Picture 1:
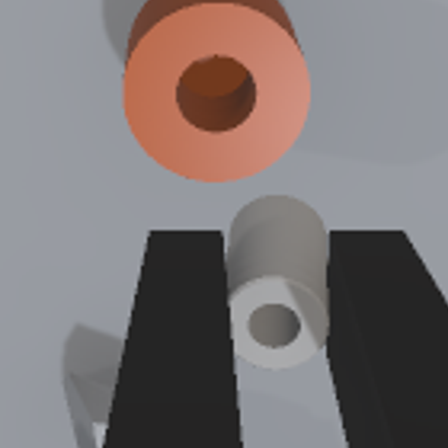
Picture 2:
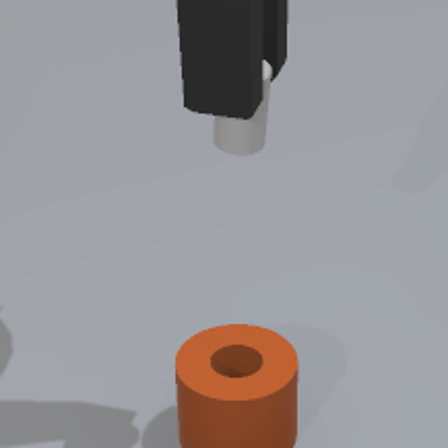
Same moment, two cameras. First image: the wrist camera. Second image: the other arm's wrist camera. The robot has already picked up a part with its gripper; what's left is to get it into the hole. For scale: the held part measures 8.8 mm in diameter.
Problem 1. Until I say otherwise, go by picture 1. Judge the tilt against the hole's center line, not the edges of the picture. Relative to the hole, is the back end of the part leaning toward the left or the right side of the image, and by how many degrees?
Toward the left side, 6 degrees
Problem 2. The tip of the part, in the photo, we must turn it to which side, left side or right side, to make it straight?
left
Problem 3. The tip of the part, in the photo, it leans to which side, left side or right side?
right
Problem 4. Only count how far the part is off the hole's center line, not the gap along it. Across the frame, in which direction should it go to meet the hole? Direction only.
left
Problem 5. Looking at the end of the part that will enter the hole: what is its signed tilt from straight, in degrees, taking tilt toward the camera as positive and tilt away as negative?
5°
